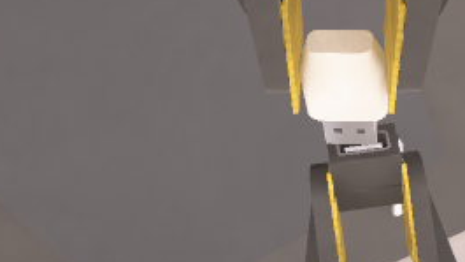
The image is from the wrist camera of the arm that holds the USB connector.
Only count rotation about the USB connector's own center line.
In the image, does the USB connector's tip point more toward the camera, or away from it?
away
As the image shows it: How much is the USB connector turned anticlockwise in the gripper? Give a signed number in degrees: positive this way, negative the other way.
-5
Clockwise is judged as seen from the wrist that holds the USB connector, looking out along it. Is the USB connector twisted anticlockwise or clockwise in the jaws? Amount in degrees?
clockwise, 5 degrees
